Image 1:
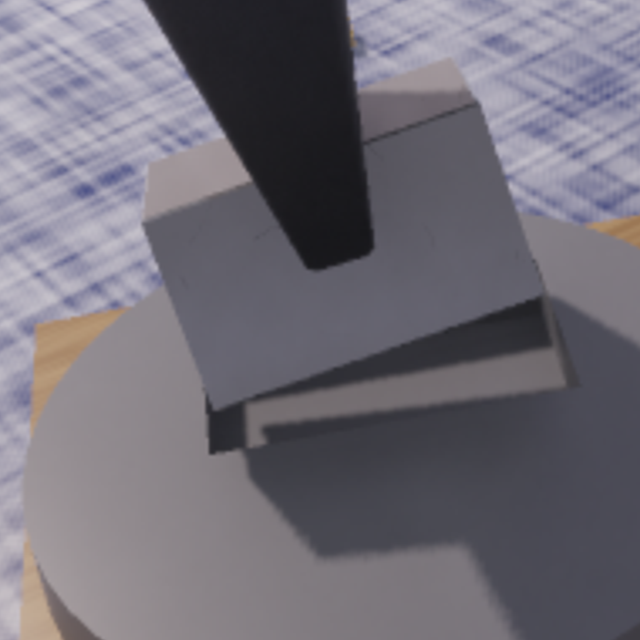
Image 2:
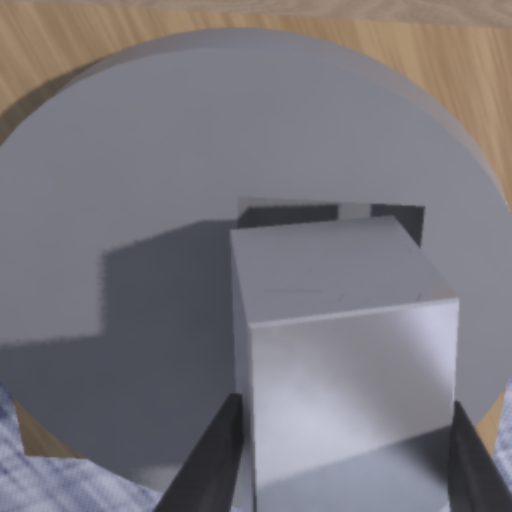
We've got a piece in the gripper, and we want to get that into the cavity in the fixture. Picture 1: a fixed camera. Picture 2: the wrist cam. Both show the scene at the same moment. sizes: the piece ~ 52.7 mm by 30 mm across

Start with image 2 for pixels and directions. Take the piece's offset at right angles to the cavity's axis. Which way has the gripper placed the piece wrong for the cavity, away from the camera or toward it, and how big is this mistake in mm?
Toward the camera, 0.7 mm.

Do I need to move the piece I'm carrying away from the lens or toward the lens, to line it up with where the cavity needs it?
I need to move it away from the lens.

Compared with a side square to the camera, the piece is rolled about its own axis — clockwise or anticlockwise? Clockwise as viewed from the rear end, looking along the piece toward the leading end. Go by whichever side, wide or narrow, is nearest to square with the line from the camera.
Clockwise

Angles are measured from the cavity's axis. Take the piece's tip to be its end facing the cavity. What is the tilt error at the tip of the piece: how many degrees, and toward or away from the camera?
11° away from the camera

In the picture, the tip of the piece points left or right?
left
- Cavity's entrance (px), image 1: [381, 351]
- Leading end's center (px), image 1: [371, 318]
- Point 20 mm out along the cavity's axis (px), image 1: [364, 249]
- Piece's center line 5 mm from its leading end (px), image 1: [361, 290]
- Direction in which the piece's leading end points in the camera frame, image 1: [0.33, 0.92, 0.23]
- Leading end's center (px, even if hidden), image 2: [314, 349]
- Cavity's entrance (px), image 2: [325, 324]
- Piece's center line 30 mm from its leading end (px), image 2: [352, 463]
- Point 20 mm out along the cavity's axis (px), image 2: [319, 402]
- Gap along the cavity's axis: 8.1 mm
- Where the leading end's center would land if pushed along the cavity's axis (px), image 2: [316, 320]
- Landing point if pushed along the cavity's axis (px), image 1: [378, 359]

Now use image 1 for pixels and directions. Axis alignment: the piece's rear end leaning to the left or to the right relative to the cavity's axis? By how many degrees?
Left, 10 deg

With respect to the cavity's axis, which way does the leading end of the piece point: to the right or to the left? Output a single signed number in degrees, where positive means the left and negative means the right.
-10
